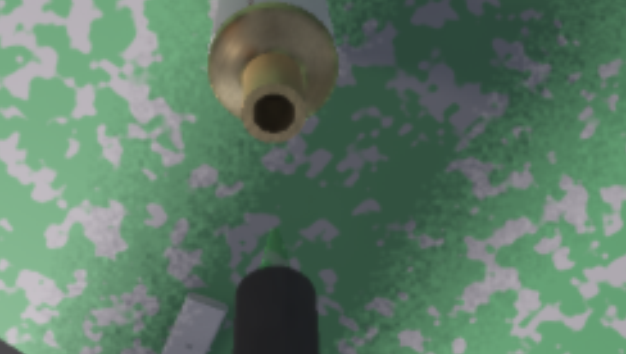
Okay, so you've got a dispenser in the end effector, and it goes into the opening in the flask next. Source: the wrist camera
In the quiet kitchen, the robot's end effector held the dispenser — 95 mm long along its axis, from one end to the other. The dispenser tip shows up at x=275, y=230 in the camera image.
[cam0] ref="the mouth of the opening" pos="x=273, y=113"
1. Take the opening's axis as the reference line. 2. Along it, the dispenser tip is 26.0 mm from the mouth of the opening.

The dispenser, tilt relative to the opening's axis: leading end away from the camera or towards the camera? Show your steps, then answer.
If it were straight, the dispenser would be seen about 28° from end-on
It's seen about 33° from end-on
Its rear end leans 33 - 28 = 5° away from the camera, so its leading end points towards the camera
So: towards

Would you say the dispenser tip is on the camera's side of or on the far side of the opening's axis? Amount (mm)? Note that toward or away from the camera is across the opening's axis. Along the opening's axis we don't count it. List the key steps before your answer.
Leading end at x=275, y=230, opening at x=273, y=113
Gap along the axis ≈ 26.0 mm
Pushed straight in, it lands at x=274, y=163
Its miss has a component of 50.1 px away from the camera
Scale that way ≈ 5.18 px/mm
Offset = 50.1 / 5.18 = 9.7 mm
So: far side, 9.7 mm

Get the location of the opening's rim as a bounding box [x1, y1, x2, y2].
[252, 93, 295, 133]

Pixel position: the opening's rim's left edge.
x=252, y=113
